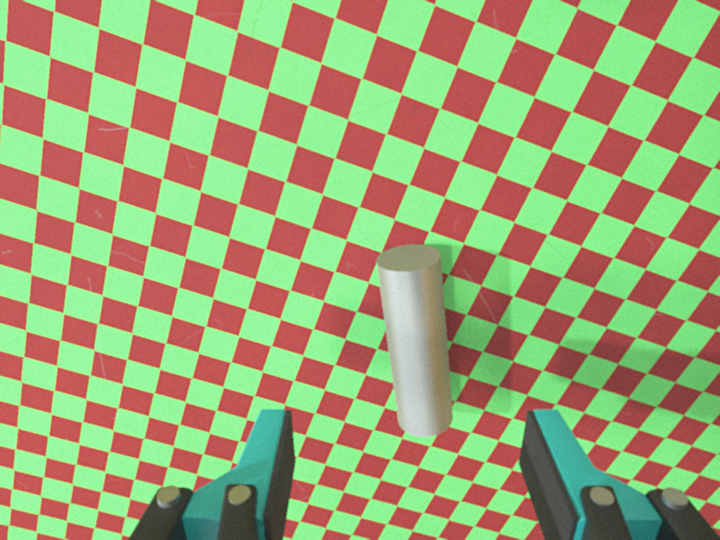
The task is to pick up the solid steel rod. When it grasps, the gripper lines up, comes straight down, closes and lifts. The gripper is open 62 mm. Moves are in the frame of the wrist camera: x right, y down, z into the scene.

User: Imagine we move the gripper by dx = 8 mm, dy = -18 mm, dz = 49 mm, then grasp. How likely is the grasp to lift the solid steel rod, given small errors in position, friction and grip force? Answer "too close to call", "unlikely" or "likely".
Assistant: too close to call

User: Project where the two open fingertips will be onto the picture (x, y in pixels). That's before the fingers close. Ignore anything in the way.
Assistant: (333, 344) and (502, 344)
